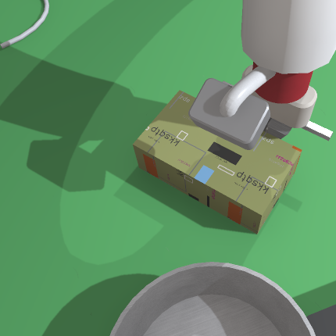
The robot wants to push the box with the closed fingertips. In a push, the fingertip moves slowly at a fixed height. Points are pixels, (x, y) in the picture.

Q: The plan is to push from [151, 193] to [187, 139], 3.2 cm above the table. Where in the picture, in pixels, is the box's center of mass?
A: [216, 159]

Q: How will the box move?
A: It slides, and turns clockwise by about 25° (seen from above).
